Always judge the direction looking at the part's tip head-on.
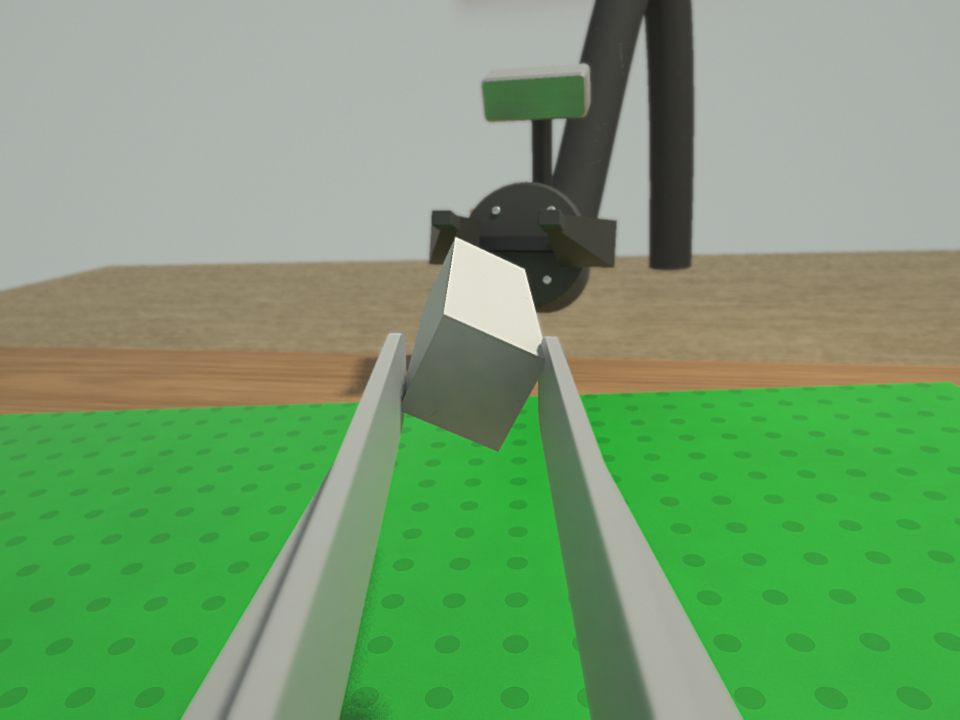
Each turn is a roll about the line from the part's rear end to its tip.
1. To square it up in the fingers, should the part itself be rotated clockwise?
yes

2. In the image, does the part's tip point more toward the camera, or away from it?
away
